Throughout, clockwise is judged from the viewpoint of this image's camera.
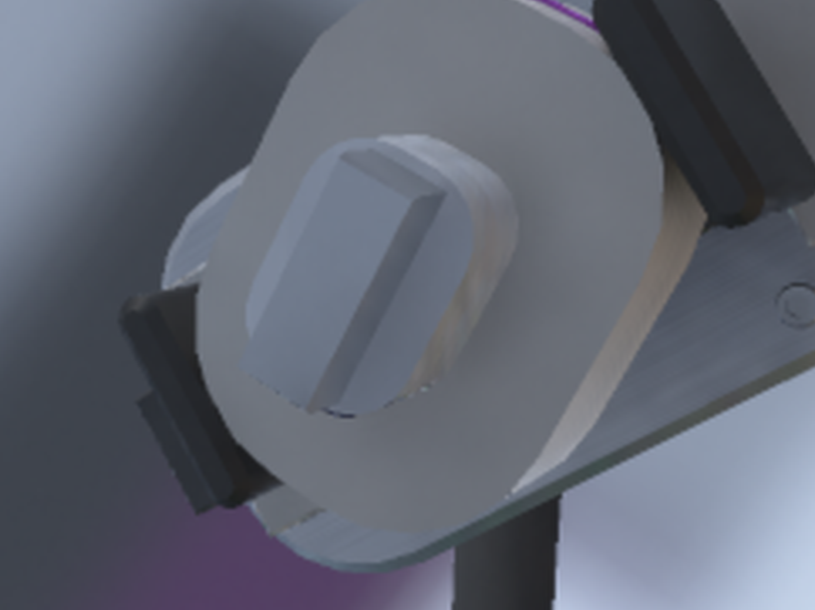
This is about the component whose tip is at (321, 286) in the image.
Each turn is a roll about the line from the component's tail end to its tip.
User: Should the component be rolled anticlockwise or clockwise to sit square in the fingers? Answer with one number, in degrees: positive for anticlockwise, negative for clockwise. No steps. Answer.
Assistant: -31
